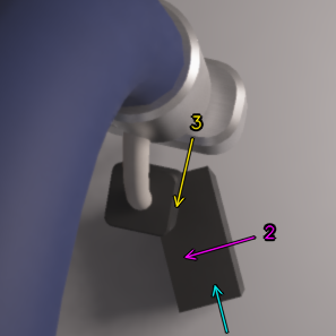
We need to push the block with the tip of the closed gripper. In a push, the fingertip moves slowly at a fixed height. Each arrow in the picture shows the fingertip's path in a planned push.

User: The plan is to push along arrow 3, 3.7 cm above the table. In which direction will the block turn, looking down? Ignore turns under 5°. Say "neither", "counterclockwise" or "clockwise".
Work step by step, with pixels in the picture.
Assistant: The push goes from (192, 138) to (177, 205).
In the picture, it goes mostly down.
The center of mass is at (198, 239).
The push's line passes left of the center of mass.
Pushing down, left of the center of mass, turns it counterclockwise.
Answer: counterclockwise
